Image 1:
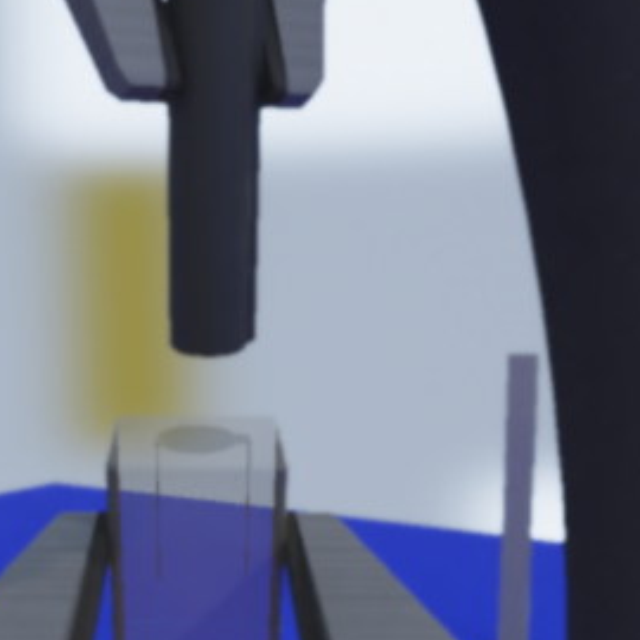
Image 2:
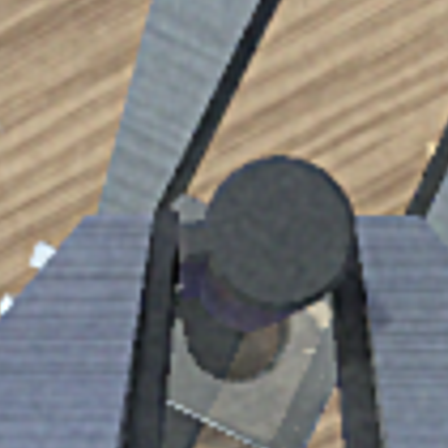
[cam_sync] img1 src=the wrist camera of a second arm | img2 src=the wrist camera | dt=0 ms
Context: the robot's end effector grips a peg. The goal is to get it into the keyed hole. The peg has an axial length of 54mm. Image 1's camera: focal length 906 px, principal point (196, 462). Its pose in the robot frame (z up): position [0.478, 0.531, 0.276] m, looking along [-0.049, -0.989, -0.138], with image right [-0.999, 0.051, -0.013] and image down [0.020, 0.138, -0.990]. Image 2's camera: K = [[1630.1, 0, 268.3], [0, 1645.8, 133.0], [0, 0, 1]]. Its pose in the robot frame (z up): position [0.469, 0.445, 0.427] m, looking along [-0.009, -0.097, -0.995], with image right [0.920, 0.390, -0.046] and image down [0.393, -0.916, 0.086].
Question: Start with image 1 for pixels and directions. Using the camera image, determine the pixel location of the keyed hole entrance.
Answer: (196, 438)
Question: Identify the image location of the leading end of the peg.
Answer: (208, 348)
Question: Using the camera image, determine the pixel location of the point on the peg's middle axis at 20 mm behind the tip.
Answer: (208, 181)
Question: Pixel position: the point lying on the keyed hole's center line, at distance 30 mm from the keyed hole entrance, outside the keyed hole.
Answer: (196, 209)
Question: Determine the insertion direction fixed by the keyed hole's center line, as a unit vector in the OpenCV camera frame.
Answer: [0.00, 0.93, 0.38]
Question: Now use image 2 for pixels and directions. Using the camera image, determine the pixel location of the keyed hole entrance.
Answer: (238, 327)
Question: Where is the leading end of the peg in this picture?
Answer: (247, 279)
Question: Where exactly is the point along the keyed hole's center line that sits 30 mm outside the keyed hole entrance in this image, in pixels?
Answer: (249, 318)
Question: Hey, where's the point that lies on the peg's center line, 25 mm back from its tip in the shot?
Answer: (259, 262)
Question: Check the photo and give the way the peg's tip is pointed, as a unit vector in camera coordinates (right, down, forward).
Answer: [-0.05, 0.14, 0.99]
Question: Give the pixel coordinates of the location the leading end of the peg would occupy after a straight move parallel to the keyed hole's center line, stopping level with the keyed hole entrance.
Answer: (242, 286)
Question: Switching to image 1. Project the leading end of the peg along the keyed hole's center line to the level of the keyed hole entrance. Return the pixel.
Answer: (207, 449)
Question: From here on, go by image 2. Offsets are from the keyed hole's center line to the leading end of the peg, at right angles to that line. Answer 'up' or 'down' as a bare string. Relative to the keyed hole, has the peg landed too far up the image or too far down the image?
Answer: up
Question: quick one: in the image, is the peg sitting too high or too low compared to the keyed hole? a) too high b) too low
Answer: a
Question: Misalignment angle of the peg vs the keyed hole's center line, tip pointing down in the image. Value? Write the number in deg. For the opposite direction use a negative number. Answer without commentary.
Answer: 0
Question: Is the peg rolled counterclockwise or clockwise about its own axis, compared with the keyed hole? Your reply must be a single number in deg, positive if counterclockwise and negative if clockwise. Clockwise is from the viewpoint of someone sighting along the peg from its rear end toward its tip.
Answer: 32
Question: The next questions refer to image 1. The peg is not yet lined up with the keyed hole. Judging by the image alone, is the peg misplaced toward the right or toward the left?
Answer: Toward the right
